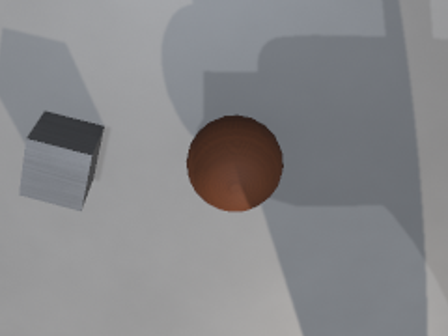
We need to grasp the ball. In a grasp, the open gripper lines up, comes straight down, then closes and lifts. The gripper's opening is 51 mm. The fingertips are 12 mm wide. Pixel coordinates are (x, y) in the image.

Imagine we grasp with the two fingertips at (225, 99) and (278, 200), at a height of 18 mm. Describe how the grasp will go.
It's held firmly, and lifts cleanly.
